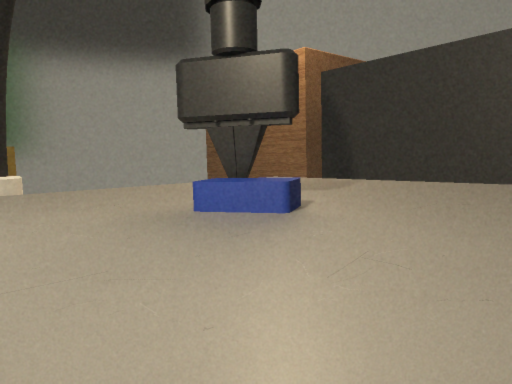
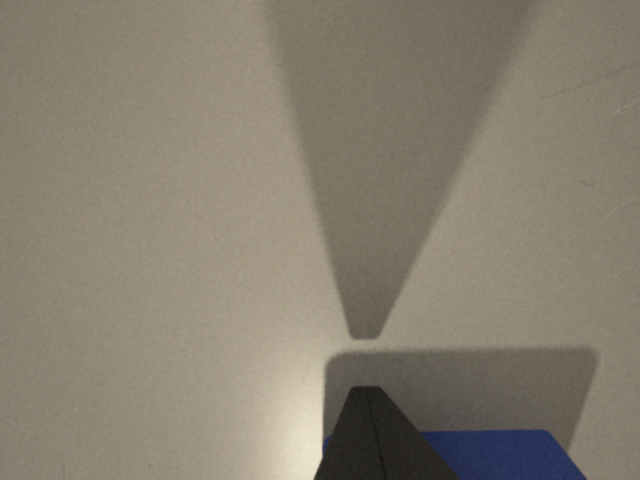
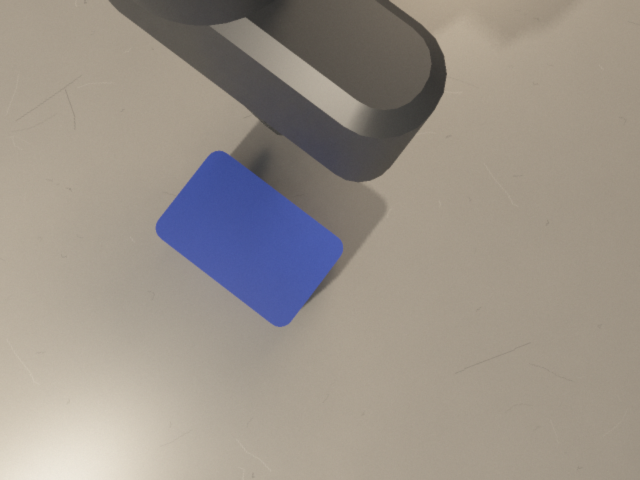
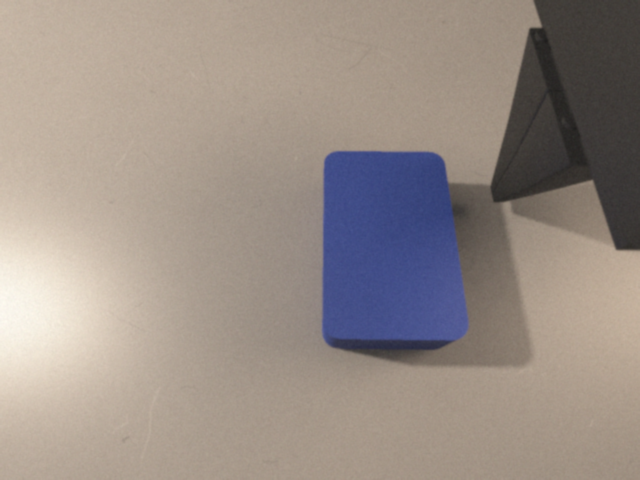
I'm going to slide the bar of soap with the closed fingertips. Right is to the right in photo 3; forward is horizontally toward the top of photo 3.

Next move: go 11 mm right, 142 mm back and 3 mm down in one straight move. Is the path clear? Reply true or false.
false
